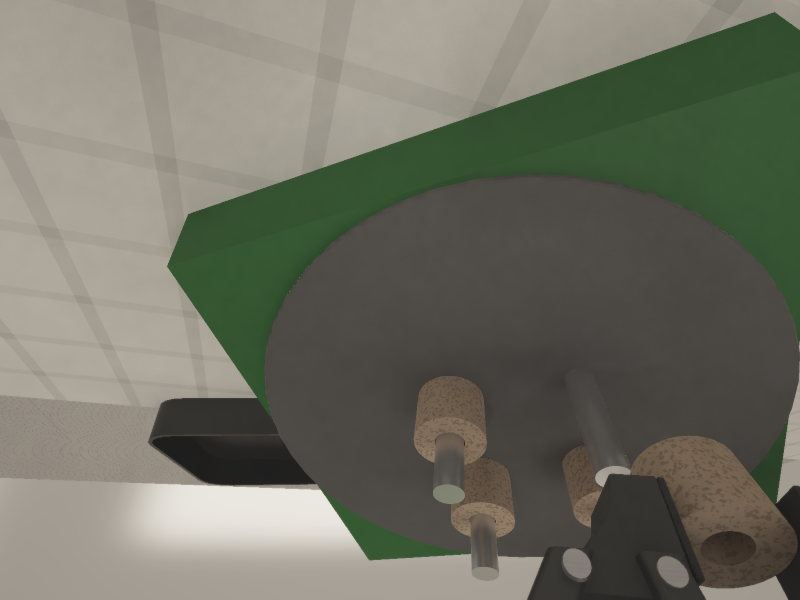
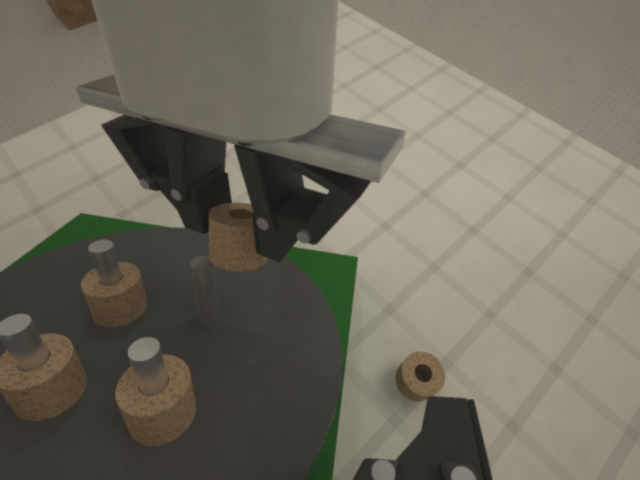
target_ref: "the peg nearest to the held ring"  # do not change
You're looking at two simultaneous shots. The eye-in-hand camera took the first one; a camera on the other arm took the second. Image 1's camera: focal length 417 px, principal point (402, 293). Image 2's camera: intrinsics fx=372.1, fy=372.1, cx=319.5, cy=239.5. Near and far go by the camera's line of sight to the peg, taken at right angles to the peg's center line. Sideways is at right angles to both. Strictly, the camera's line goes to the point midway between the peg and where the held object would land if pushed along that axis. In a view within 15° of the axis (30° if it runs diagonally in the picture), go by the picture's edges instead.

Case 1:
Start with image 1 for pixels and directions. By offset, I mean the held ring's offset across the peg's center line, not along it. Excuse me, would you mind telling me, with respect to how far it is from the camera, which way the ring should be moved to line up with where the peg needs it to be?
Farther from the camera
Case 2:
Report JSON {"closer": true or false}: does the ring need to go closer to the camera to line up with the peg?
{"closer": false}
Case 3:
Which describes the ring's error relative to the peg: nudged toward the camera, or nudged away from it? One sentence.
It's nudged toward the camera.
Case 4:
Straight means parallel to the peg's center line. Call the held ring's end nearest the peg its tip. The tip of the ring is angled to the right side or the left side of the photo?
It is angled to the left side.
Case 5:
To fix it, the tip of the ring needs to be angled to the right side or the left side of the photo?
It needs to be angled to the right side.
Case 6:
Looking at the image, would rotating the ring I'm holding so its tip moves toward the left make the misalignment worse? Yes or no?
Yes
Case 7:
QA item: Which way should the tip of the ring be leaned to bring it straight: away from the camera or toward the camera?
The tip should be leaned 9° toward the camera.
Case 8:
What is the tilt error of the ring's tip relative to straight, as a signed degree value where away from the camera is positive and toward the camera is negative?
+9°
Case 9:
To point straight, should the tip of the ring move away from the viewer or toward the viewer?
toward
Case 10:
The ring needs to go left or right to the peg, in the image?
Left
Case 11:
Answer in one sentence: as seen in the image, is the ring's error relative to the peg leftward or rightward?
Its error is rightward.
